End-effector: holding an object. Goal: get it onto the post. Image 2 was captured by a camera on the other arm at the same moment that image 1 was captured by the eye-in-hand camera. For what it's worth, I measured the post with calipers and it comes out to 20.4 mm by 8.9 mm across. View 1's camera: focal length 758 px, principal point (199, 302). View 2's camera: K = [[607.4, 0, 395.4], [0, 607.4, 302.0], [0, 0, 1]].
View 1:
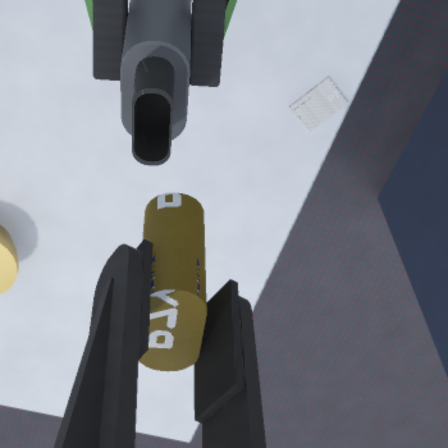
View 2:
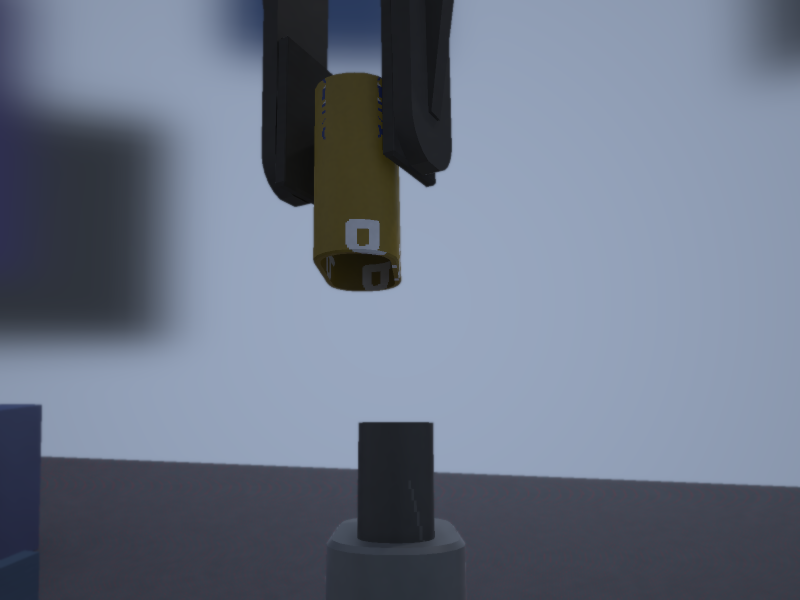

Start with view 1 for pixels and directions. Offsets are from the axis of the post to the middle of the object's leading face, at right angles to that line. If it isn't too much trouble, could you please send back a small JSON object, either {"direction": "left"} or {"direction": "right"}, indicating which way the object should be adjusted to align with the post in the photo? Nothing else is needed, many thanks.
{"direction": "left"}
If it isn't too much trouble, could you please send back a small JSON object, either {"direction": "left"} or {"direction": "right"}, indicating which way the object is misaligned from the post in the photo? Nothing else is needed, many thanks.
{"direction": "right"}
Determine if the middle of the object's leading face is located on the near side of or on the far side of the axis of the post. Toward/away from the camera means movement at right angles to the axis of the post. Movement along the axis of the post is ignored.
Far side
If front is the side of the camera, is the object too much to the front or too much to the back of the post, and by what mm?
Too much to the back, 11 mm.
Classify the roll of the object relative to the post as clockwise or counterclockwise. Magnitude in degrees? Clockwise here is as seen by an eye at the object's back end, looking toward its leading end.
Clockwise, 3 deg
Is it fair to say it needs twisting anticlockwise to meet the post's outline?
Yes
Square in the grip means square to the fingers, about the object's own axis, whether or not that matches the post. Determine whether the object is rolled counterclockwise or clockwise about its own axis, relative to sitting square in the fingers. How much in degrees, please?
Counterclockwise, 27 deg
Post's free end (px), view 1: (151, 128)
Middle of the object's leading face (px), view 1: (171, 235)
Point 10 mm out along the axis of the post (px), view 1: (149, 156)
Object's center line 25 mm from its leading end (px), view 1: (170, 324)
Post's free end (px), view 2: (395, 423)
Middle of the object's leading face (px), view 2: (360, 274)
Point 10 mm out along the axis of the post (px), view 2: (395, 347)
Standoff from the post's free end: 23 mm
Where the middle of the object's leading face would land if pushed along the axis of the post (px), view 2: (358, 425)
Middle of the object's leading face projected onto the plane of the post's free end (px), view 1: (174, 168)
